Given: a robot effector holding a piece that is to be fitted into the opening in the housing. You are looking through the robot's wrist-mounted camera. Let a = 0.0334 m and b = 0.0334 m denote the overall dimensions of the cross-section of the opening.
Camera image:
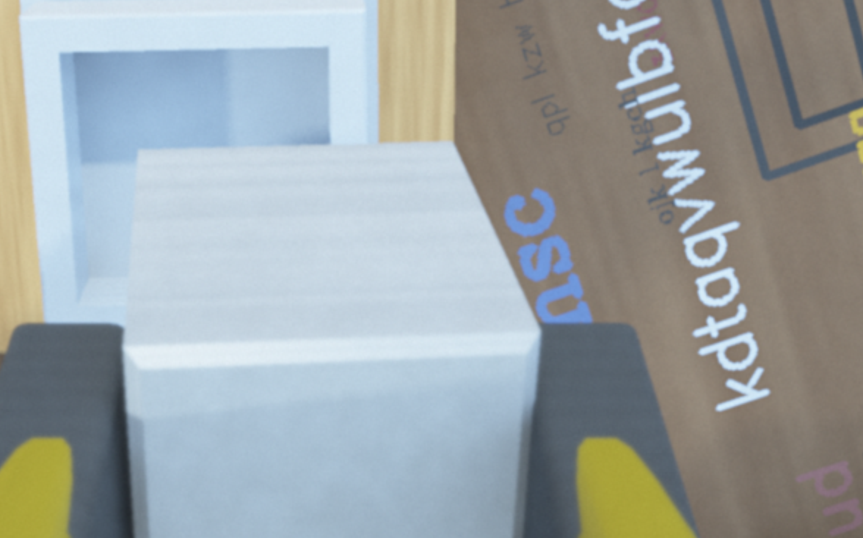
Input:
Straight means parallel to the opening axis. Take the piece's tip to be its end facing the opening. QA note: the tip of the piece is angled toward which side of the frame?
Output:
Left
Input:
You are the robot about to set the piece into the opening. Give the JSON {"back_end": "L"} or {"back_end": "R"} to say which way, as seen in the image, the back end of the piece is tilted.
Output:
{"back_end": "R"}
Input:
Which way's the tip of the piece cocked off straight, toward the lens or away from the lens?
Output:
Toward
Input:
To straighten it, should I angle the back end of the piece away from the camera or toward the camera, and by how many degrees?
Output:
Toward the camera, 7 degrees
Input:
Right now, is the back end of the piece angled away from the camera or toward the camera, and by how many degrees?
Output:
Away from the camera, 7 degrees
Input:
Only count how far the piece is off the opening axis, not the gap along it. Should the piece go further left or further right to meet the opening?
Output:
left
